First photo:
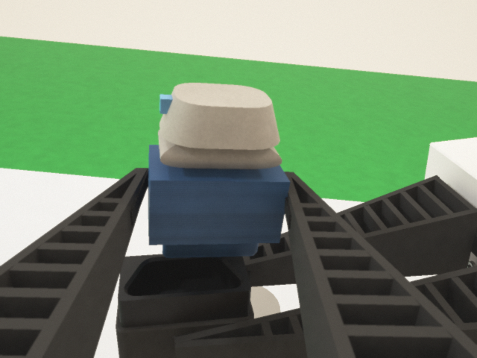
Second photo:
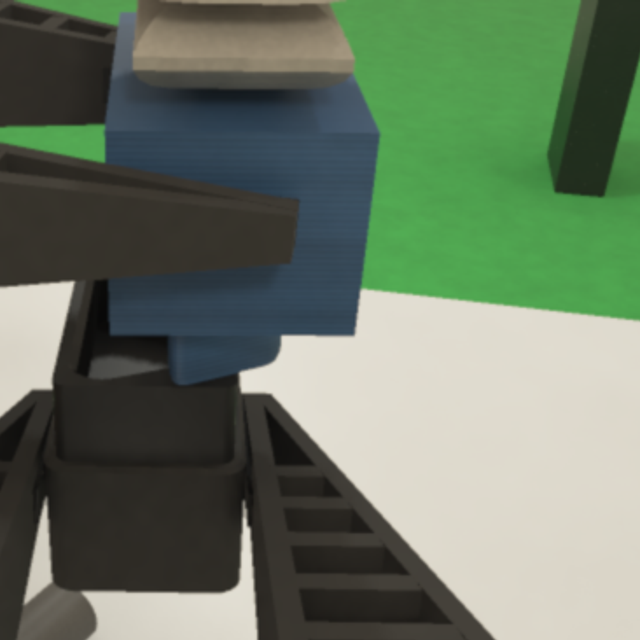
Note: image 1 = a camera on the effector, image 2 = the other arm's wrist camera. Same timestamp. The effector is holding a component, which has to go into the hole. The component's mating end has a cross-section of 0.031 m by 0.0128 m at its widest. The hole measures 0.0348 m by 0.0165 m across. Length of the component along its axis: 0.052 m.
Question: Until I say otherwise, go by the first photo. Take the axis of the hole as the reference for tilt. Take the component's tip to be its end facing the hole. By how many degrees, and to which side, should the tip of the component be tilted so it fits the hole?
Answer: 4° to the right
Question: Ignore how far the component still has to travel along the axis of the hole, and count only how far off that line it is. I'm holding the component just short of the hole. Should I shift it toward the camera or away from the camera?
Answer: I should shift it toward the camera.
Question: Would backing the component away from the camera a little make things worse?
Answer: Yes
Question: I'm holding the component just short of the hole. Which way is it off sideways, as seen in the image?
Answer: Right.
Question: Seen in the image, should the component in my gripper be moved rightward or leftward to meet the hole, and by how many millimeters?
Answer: Leftward, 7.9 mm
